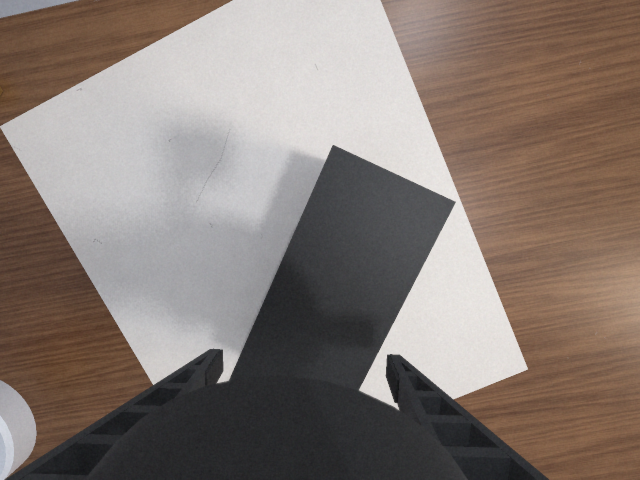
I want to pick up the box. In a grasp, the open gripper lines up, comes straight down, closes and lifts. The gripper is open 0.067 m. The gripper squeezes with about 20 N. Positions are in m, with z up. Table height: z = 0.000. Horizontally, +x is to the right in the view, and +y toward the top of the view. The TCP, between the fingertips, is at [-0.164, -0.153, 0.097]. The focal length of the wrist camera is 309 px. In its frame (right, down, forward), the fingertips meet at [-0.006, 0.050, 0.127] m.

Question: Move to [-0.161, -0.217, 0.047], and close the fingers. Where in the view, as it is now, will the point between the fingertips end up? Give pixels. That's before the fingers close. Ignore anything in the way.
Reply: [315, 416]

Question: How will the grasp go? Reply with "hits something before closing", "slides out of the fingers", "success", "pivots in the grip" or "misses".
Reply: slides out of the fingers
